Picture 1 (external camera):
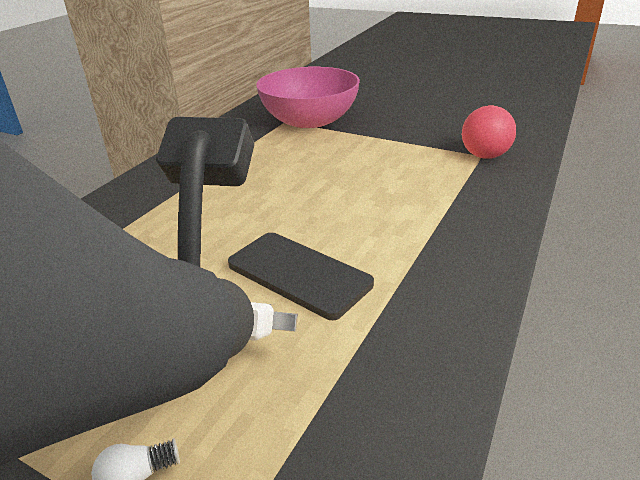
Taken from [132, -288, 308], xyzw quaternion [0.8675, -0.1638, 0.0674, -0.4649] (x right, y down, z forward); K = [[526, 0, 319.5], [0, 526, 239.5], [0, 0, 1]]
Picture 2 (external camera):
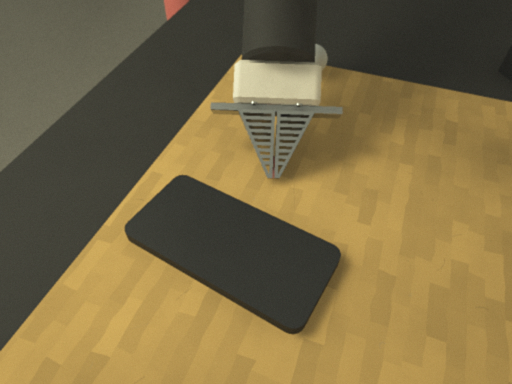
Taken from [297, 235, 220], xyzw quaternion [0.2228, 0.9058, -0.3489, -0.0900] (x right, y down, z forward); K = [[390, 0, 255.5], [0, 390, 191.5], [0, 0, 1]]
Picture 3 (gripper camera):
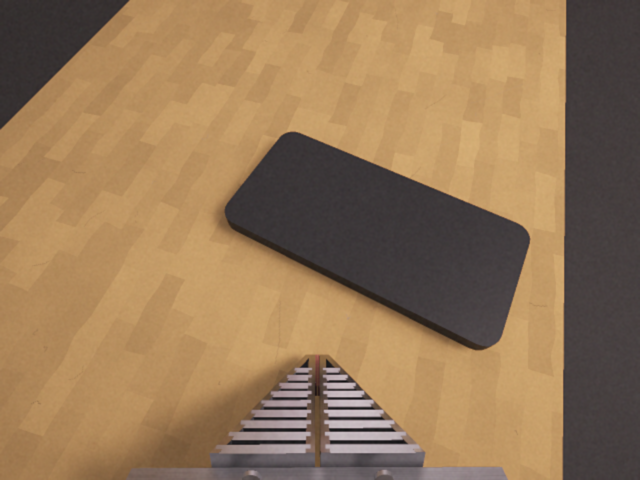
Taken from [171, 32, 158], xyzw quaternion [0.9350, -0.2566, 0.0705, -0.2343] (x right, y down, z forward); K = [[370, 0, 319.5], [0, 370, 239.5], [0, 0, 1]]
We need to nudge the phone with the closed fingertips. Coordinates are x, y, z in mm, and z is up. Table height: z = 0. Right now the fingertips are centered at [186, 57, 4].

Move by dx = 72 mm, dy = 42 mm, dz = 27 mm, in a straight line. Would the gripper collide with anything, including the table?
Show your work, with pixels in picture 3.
Path of the gripper's tip: [317, 359] to [411, 173]
Height above the table: 4 mm to 31 mm
Nothing is in the way.
Answer: No.

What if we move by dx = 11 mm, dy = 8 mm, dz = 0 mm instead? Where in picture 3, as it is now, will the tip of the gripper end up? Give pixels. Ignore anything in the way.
[329, 329]

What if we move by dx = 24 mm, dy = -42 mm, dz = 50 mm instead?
[482, 417]
